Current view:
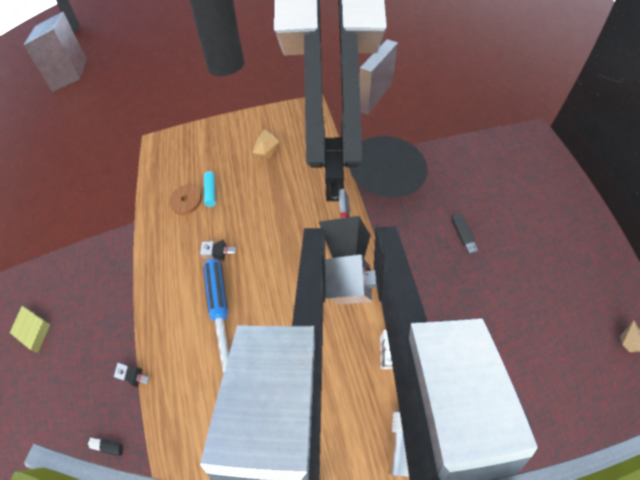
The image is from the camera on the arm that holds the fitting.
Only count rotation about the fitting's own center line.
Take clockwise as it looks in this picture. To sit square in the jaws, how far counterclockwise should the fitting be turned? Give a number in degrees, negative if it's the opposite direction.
-16
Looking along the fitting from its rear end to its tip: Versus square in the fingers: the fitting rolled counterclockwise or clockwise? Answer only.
Counterclockwise
